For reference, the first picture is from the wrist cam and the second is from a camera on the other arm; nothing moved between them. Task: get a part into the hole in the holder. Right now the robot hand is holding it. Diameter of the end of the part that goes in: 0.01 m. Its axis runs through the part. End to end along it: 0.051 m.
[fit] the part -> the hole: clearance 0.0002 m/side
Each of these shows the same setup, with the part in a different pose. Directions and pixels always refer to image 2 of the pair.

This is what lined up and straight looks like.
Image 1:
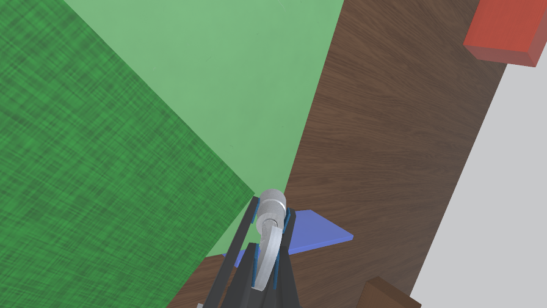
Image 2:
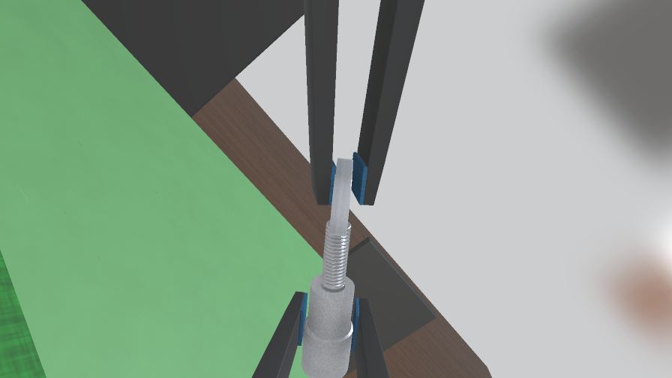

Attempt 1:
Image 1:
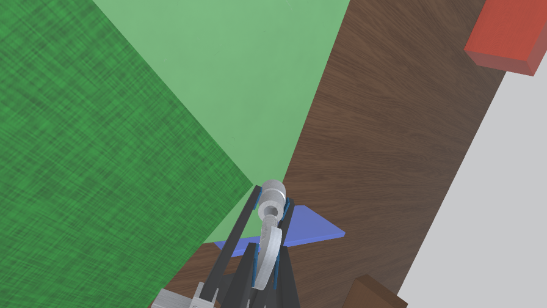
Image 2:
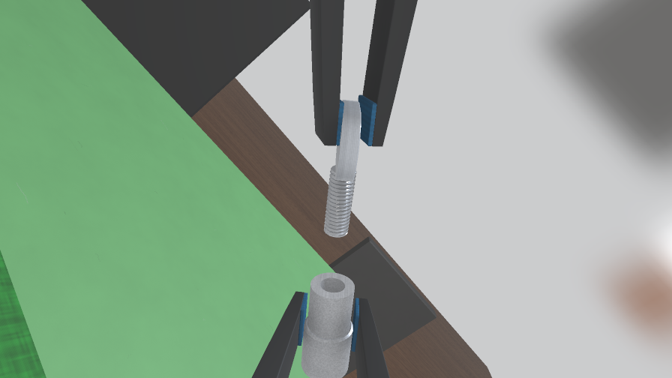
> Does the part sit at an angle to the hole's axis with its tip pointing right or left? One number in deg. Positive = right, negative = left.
-1
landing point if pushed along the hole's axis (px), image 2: [331, 278]
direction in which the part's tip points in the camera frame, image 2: [-0.10, 0.88, 0.46]

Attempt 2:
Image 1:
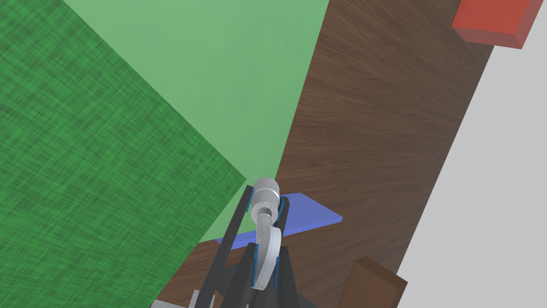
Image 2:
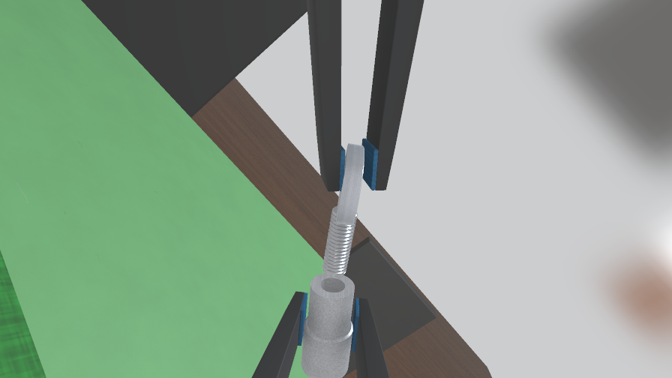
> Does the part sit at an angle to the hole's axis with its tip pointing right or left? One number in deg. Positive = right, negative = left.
-4
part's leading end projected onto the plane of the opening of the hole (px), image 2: [332, 285]
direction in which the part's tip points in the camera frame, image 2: [-0.15, 0.89, 0.43]

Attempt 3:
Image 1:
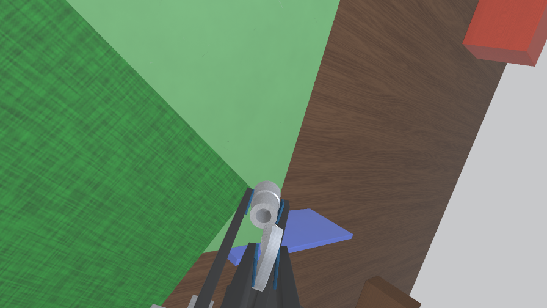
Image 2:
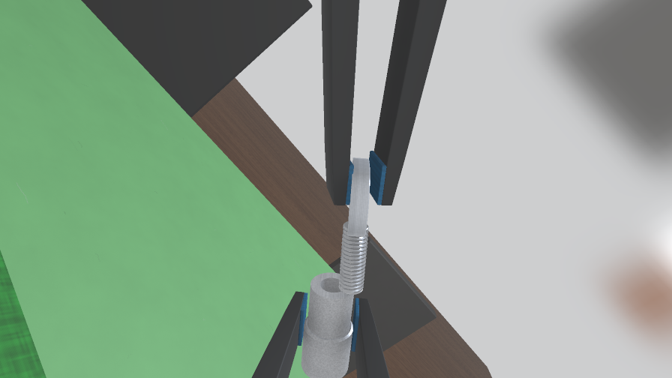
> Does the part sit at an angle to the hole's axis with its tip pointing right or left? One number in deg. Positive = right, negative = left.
+2
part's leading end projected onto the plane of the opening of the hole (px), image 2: [350, 295]
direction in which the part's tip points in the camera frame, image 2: [-0.06, 0.94, 0.34]
